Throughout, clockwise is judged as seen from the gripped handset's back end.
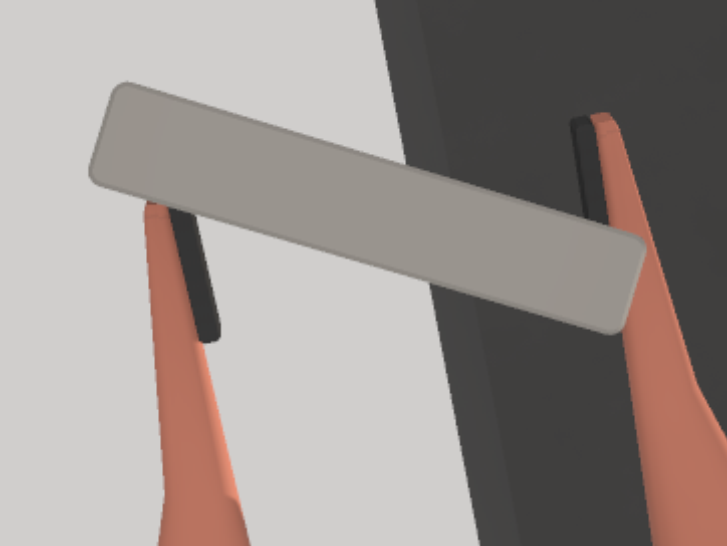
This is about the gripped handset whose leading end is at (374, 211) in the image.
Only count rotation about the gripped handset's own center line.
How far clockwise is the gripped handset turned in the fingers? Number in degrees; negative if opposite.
-28
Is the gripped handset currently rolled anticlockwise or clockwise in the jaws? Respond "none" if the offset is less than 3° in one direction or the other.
anticlockwise
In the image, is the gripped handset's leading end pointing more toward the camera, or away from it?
toward
